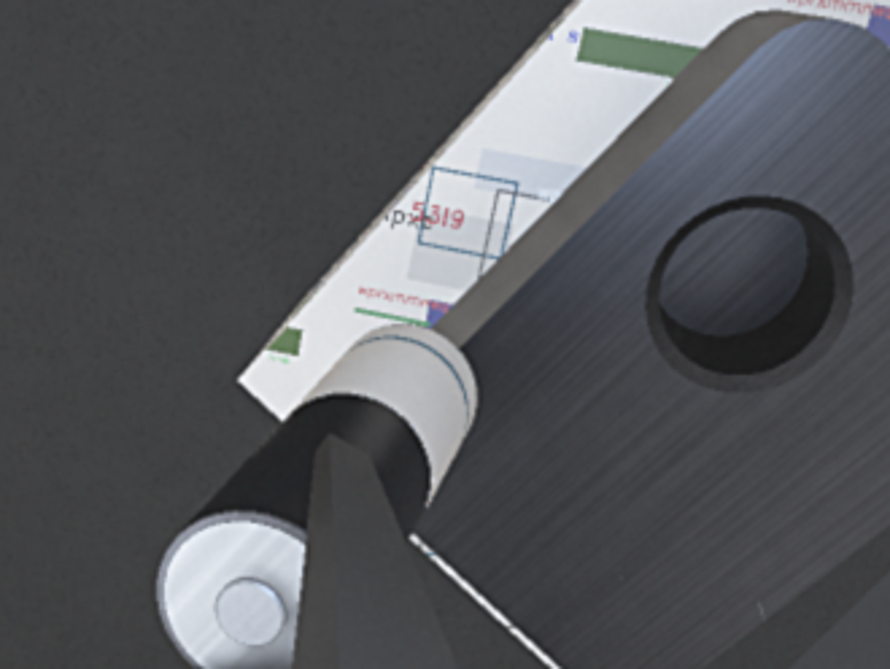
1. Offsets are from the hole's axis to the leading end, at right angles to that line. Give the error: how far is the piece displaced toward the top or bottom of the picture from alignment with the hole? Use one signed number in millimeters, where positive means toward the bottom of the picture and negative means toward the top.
+14.8 mm
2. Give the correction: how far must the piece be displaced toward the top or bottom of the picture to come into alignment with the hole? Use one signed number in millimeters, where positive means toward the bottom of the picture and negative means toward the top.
-14.8 mm
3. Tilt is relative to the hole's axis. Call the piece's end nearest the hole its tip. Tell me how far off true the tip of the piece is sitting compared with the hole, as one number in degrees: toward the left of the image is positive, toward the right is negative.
-6°
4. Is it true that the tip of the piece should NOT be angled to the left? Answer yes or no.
no
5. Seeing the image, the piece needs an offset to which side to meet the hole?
The right
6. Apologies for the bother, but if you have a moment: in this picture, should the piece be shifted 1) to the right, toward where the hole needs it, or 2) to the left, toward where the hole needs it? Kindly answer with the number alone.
1
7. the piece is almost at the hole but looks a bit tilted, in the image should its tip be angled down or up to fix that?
its tip should be angled down.
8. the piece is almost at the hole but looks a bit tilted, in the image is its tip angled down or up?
its tip is angled up.
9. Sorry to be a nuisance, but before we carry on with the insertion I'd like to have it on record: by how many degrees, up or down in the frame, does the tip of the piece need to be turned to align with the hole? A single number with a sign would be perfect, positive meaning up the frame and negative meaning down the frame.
-2°
